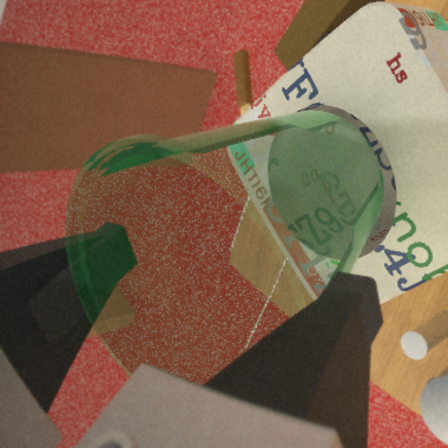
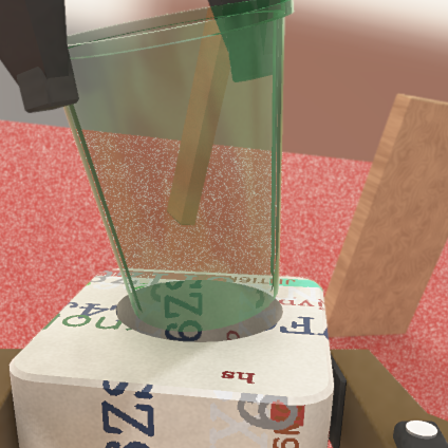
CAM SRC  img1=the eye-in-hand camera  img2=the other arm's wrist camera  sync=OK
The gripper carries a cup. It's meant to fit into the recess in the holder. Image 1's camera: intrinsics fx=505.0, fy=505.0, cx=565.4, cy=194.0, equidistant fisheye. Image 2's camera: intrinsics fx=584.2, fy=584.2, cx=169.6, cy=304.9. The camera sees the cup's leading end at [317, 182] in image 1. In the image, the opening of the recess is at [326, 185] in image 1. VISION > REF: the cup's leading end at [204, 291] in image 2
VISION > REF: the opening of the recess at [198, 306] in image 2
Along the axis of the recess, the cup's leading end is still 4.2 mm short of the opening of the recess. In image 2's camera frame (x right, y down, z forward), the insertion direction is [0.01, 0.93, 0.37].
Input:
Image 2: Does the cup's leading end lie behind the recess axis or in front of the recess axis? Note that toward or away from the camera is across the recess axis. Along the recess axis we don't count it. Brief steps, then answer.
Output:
Image 2: tip at [204, 291], recess at [198, 306]
Image 1: tip at [317, 182], recess at [326, 185]
Let g be the gap along the axis, d the offset away from image 2's camera, and s the offset to the right in image 2
s ≈ 1.3 mm
In image 2 it looks 3.3 mm out along the axis: 0.93 g + 0.37 d = 3.3
In image 1 it looks 1.7 mm out along the axis: 0.63 g + 0.75 d + 0.21 s = 1.7
Solving: g = 4.2 mm, d = -1.6 mm
Answer: in front
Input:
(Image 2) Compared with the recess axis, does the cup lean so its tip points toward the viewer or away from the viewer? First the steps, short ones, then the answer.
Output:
If it were straight, the cup would be seen about 70° from end-on
It's seen about 62° from end-on
Its rear end leans 70 - 62 = 8° toward the viewer, so its tip points away from the viewer
Answer: away
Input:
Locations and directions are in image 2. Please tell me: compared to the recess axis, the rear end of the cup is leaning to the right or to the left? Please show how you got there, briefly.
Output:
Tip at [204, 291]
50 mm back along its center line: [165, 47]
If it were straight, that would be at [206, 42]
The difference has a component of 40.1 px to the left
At about 5.44 px/mm, that's 40.1 / 5.44 = 7.4 mm
Its rear end leans asin(7.4 / 50) = 9° that way, so its tip points to the right
Answer: left
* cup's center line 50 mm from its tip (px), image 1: [187, 290]
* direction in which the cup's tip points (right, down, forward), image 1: [-0.05, -0.32, 0.95]
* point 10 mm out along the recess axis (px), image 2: [198, 264]
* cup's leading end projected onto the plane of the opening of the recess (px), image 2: [204, 309]
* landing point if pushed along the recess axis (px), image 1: [327, 177]
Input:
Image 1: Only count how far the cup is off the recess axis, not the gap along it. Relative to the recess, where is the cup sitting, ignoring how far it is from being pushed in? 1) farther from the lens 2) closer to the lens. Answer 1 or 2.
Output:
2
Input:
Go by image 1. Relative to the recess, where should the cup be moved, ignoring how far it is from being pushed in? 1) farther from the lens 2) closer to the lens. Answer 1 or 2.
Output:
1
